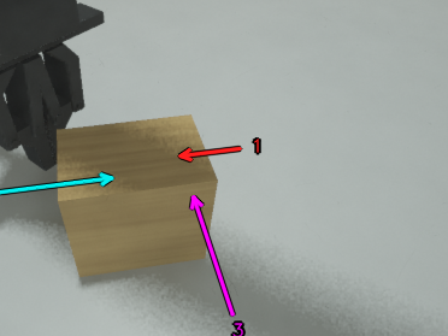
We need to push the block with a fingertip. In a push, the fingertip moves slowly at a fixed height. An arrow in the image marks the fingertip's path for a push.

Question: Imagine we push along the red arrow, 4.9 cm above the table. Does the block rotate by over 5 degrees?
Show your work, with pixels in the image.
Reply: The push goes from (239, 148) to (180, 156).
In the image, it goes mostly left.
The center of mass is at (134, 197). Projected to the push's height, it's at (132, 161).
The push's line passes through the center of mass.
Pushing left, through the center of mass, slides it with almost no turn.
Answer: No.
